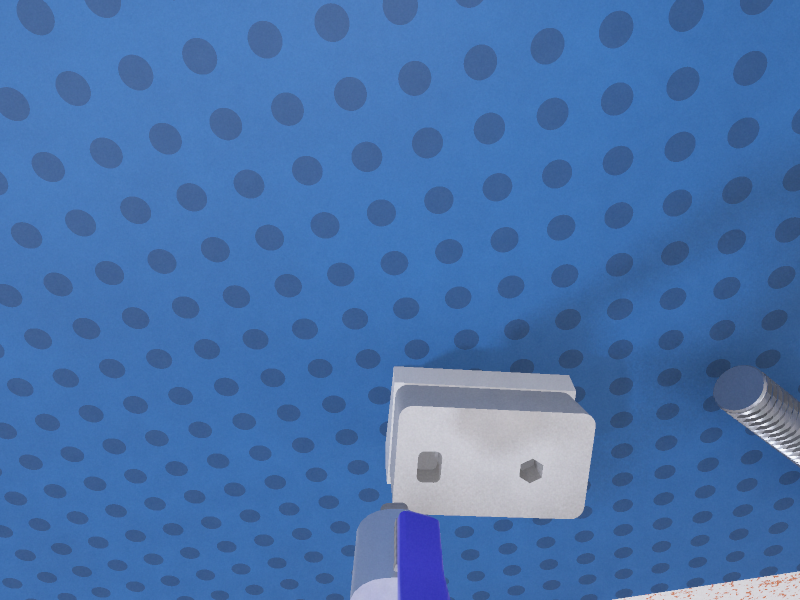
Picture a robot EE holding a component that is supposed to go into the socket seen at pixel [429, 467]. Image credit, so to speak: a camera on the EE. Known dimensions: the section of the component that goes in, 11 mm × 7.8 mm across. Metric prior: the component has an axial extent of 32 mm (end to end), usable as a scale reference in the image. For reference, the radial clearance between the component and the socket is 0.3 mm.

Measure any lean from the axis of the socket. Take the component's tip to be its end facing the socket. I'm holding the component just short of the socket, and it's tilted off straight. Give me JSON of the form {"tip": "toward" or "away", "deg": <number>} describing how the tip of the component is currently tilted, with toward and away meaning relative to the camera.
{"tip": "toward", "deg": 8}
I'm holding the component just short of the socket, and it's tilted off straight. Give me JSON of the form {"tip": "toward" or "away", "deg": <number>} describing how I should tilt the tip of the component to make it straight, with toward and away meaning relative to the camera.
{"tip": "away", "deg": 8}
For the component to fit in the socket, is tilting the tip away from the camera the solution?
Yes
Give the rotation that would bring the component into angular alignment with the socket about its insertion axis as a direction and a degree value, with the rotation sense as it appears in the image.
clockwise 7 deg
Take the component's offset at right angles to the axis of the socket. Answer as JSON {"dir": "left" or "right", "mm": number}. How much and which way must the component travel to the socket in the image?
{"dir": "right", "mm": 13}
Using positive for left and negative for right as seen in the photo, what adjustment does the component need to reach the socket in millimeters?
-13 mm
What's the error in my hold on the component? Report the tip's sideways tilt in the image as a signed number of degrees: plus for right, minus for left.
5°
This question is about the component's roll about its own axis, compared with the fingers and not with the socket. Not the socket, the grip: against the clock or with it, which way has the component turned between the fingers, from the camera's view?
against
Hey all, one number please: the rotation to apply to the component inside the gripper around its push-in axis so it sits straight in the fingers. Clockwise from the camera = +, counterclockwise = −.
21°
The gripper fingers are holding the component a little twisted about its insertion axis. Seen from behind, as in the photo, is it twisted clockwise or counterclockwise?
Counterclockwise
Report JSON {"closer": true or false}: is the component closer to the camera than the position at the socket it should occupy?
{"closer": true}
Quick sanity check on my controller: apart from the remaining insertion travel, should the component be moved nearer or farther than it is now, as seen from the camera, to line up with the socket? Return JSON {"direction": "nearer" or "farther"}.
{"direction": "farther"}
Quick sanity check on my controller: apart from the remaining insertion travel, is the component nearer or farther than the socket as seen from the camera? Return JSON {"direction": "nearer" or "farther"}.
{"direction": "nearer"}
